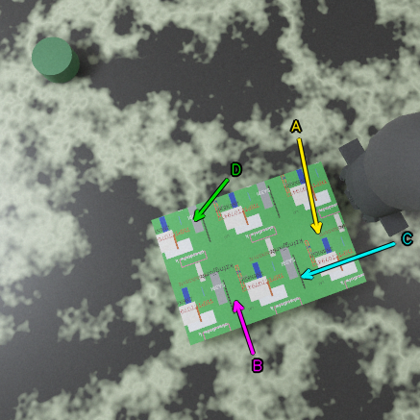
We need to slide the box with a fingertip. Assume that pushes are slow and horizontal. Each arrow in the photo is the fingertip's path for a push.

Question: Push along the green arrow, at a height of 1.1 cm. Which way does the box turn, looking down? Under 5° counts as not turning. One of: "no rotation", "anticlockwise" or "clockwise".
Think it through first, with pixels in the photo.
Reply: The push goes from [227, 180] to [195, 219].
In the photo, it goes mostly down.
The center of mass is at [257, 250].
The push's line passes left of the center of mass.
Pushing down, left of the center of mass, turns it counterclockwise.
Answer: anticlockwise
